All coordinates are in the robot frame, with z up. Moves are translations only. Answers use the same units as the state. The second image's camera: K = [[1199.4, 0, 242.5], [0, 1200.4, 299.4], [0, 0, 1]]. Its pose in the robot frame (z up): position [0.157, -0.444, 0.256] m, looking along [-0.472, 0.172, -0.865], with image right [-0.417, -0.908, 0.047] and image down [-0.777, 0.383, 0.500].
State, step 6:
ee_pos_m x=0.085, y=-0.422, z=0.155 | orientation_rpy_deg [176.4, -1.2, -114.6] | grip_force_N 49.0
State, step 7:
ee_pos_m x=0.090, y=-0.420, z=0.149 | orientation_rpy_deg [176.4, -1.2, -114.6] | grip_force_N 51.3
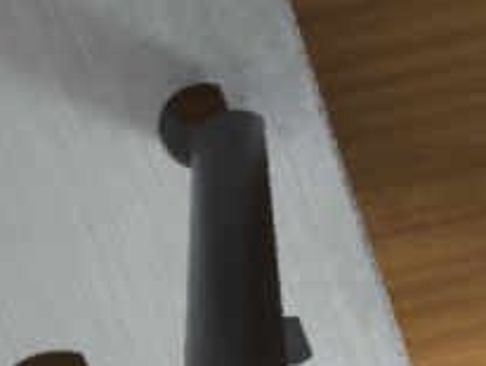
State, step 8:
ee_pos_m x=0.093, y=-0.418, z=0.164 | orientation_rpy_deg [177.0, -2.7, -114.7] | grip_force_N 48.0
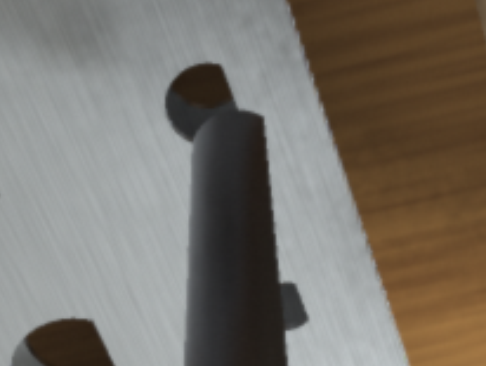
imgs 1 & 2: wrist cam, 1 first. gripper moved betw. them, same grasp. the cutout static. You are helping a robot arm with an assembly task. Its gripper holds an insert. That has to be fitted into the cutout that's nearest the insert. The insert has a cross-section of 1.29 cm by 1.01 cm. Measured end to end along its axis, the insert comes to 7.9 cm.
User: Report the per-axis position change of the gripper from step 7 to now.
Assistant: x=0.003, y=0.002, z=0.015
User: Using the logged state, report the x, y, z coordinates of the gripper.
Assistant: x=0.093, y=-0.418, z=0.164
